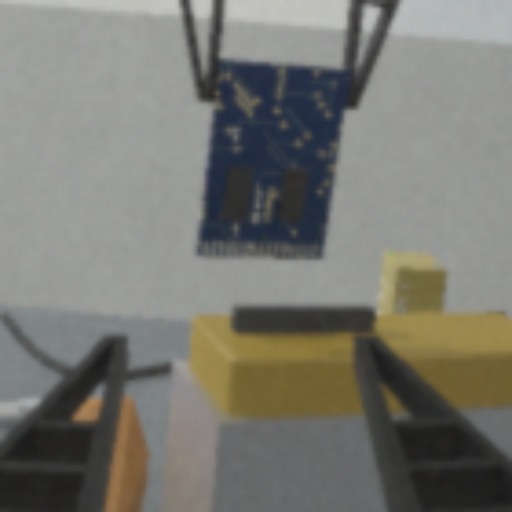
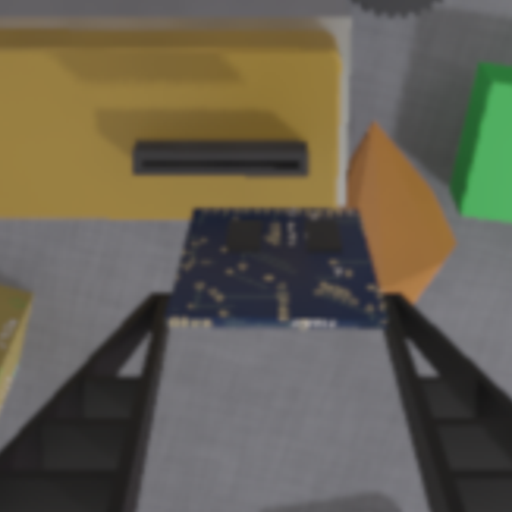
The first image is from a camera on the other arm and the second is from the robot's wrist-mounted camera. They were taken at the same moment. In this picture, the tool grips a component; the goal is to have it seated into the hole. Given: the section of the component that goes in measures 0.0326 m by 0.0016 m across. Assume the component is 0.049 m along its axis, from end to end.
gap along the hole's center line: 12 mm
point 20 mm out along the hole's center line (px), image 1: (313, 228)
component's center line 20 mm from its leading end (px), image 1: (270, 179)

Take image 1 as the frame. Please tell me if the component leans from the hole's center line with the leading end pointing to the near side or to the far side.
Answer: far side
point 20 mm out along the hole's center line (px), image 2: (214, 209)
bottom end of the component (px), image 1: (259, 257)
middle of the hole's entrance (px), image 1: (305, 307)
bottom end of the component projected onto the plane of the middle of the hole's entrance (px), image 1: (255, 302)
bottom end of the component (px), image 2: (276, 211)
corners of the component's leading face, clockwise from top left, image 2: (193, 206), (359, 207), (358, 215), (193, 214)
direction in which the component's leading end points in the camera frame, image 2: [0.02, -0.19, 0.98]
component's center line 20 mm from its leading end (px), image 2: (276, 249)
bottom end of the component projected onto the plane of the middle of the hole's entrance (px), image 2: (275, 185)
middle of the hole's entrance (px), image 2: (220, 164)

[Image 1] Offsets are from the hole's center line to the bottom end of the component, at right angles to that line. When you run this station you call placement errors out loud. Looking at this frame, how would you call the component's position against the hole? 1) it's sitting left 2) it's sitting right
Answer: 1

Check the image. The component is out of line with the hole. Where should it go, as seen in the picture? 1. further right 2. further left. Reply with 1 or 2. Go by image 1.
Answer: 1

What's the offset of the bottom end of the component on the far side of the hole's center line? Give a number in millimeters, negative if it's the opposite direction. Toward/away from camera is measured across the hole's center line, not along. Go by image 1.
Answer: 1

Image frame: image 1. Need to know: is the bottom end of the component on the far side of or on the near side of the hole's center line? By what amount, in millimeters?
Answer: 1 mm to the far side

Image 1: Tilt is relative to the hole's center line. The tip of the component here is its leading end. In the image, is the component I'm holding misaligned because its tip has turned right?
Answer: No
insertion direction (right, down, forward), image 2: [0.02, -0.32, 0.95]
